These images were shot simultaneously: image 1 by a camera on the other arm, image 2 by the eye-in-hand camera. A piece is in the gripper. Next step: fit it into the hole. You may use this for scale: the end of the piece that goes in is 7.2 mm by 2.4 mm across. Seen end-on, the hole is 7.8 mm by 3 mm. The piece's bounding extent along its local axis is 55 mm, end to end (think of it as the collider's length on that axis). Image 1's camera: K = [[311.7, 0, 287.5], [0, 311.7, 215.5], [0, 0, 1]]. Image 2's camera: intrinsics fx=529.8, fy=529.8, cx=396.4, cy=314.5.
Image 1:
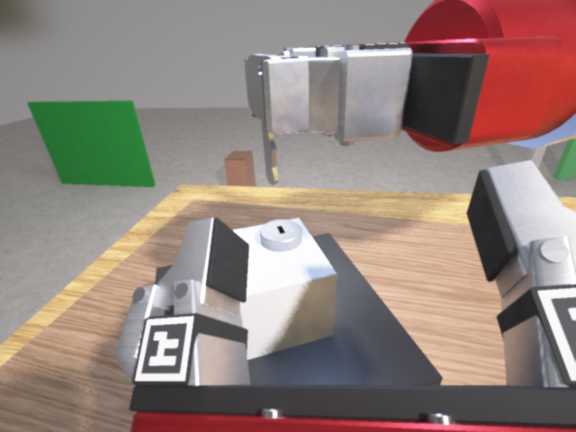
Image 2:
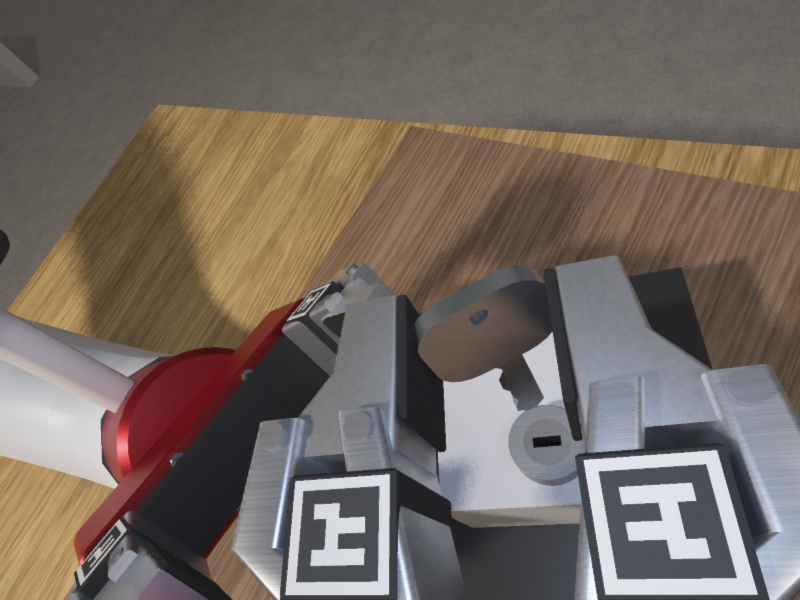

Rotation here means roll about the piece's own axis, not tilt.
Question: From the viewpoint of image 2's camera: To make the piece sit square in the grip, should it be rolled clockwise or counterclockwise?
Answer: Clockwise
